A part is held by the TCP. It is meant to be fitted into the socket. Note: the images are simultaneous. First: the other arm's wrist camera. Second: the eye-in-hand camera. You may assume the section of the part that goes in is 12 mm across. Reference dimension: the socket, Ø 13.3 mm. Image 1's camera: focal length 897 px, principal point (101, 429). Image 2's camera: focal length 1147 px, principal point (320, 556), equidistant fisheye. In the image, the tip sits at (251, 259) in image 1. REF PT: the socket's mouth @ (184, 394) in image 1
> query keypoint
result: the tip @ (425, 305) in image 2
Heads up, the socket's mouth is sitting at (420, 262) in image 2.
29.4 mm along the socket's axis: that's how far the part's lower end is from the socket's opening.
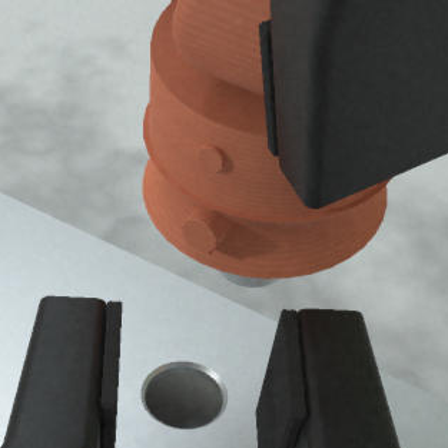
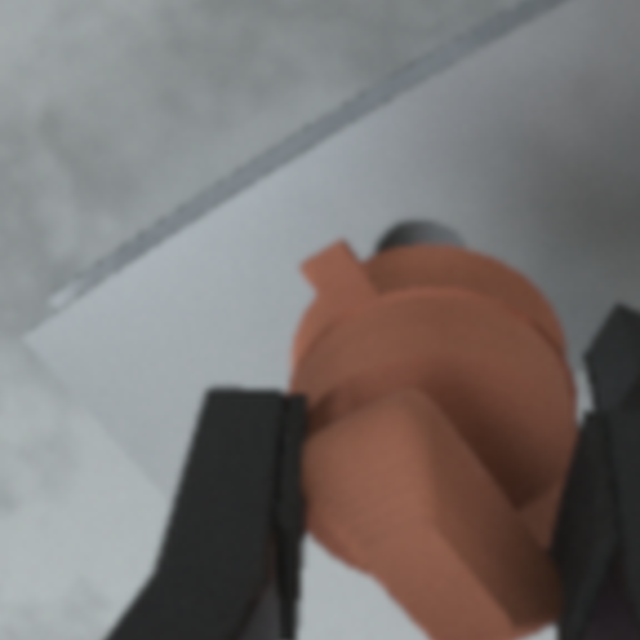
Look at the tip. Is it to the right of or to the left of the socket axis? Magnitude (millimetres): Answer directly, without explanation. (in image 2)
Right, 1.2 mm
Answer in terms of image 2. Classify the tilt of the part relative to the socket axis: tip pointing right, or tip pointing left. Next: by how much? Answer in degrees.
Left, 4°
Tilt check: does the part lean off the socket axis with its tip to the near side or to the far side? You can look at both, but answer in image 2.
Near side
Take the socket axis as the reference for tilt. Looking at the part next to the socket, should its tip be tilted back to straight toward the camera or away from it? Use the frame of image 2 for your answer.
Its tip should be tilted back away from the camera.
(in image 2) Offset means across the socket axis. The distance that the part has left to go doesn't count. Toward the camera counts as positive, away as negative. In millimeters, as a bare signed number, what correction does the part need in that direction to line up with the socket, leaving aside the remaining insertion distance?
-7.6
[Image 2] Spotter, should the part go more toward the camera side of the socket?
No
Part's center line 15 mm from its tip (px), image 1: (264, 180)
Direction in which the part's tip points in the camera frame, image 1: [0.03, 0.52, 0.85]
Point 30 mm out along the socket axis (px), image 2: (411, 360)
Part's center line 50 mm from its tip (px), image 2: (440, 588)
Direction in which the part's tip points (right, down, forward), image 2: [0.04, -0.68, 0.73]
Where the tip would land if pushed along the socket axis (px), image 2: (432, 216)
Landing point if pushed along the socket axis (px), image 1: (228, 388)
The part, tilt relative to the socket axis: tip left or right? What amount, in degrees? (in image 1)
Right, 1°
